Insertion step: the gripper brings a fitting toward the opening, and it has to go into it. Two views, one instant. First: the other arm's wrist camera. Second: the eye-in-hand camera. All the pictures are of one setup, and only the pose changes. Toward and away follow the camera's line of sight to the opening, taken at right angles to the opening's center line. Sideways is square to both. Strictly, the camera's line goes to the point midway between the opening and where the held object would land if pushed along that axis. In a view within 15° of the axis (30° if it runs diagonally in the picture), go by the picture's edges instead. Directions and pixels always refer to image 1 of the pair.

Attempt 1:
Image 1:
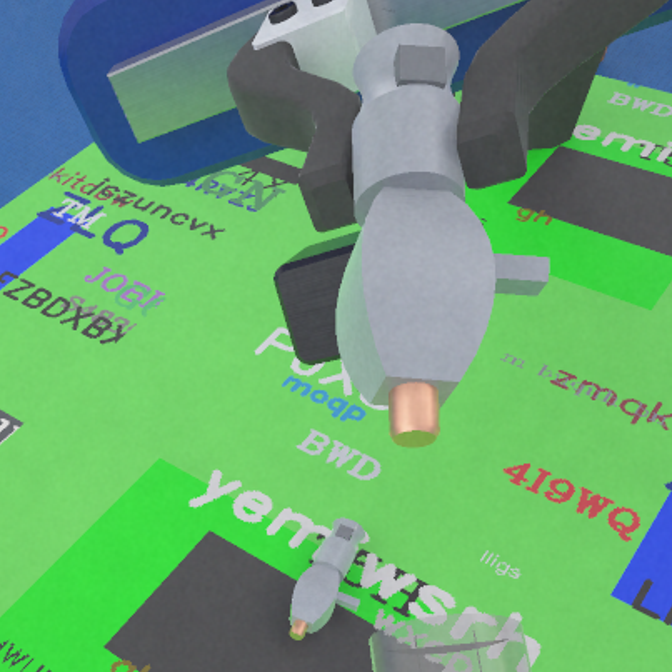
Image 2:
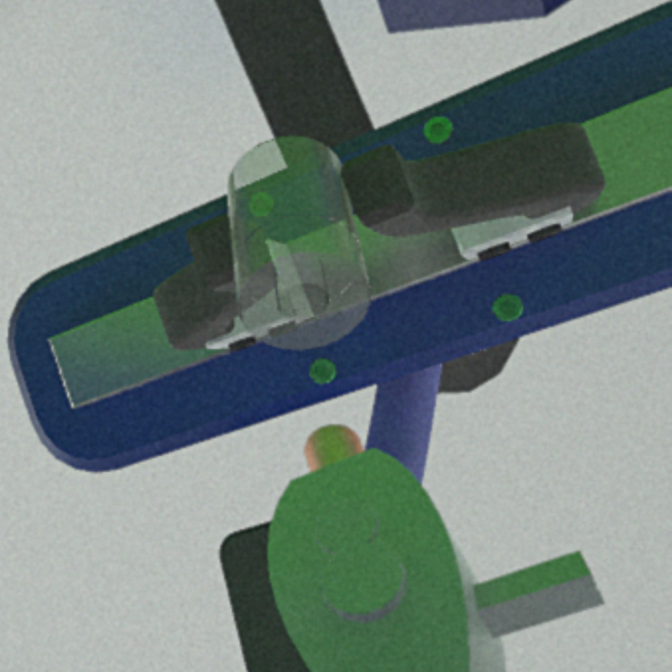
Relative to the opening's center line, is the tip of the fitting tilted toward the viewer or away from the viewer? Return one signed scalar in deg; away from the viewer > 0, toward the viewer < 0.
+1
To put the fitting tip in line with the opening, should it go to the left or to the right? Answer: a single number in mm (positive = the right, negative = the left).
-0.3
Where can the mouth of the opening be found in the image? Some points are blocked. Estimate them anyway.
(444, 635)
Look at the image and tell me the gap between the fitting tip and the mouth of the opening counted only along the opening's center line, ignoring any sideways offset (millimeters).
23.2

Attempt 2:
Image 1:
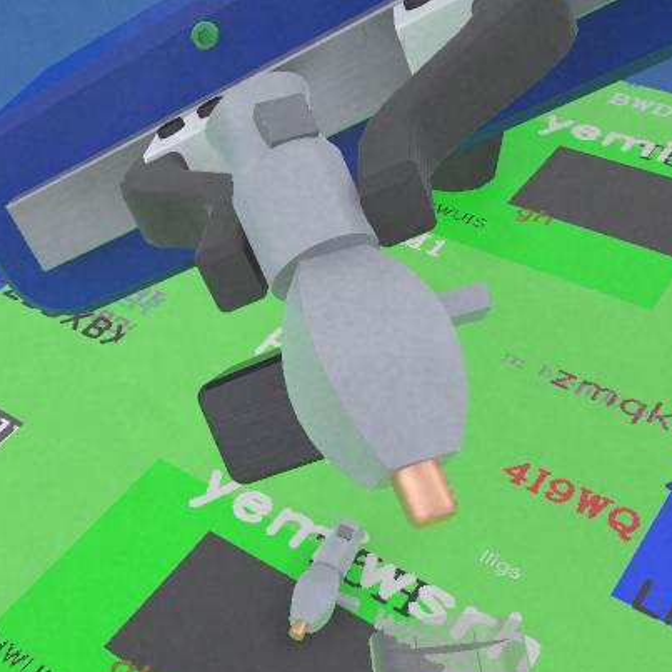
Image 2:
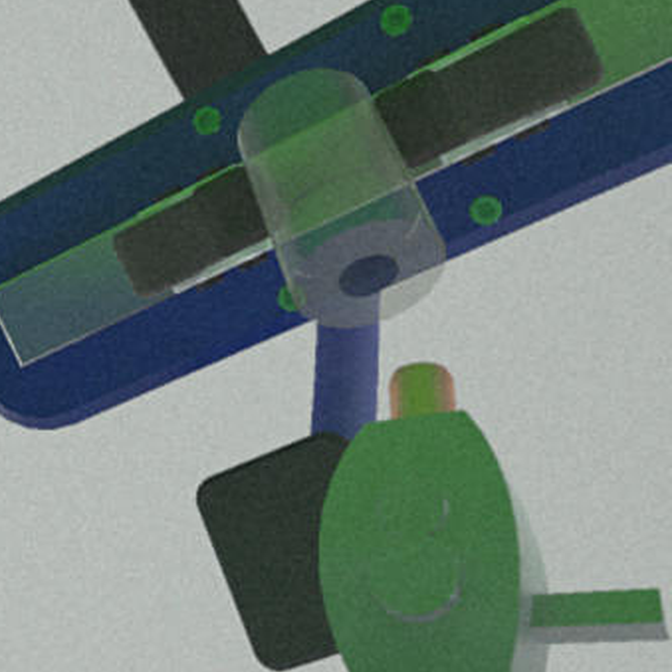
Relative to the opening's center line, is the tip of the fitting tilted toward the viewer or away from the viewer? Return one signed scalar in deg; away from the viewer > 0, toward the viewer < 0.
+11
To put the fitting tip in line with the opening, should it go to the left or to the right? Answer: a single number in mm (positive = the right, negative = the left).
-1.1
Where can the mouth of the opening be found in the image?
(444, 635)
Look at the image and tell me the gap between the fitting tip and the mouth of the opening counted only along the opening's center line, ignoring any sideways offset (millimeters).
12.1

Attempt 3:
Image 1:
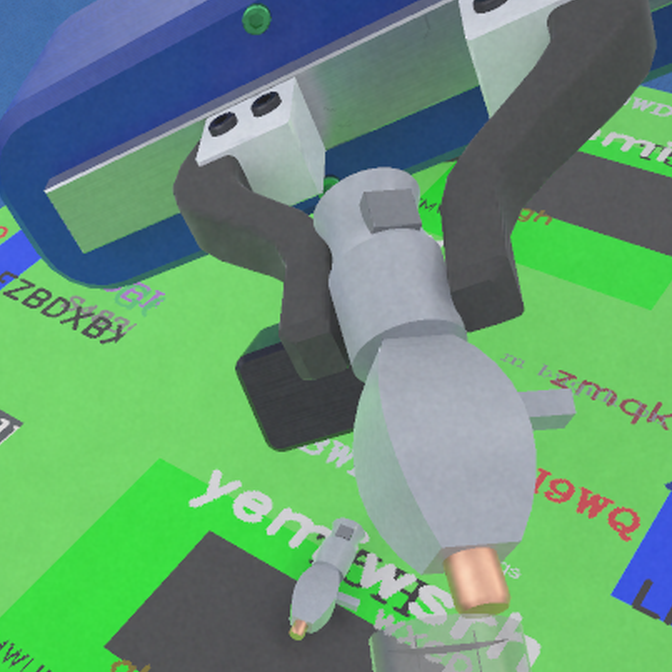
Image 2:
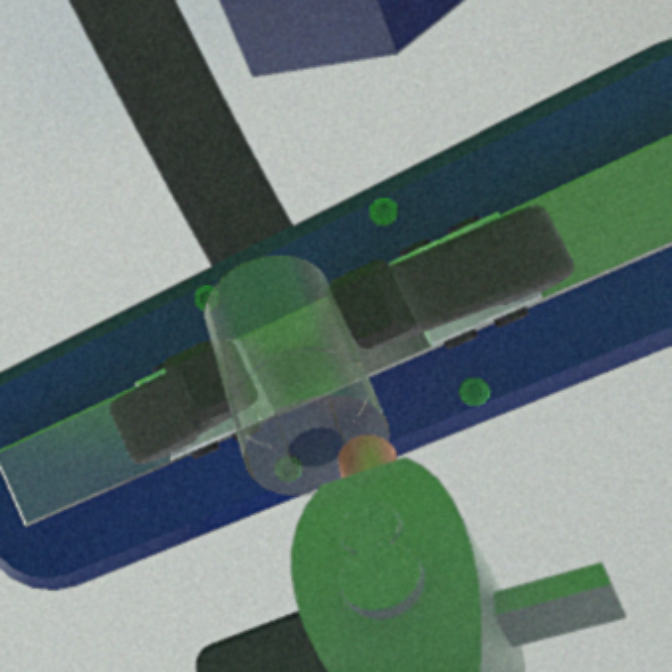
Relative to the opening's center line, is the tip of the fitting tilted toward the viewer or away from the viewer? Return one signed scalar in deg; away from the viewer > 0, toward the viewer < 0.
-1
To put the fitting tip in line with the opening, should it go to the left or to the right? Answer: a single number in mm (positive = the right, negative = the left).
-4.2
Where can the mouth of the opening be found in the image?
(444, 635)
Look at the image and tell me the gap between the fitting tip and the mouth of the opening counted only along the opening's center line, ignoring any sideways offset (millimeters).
2.3
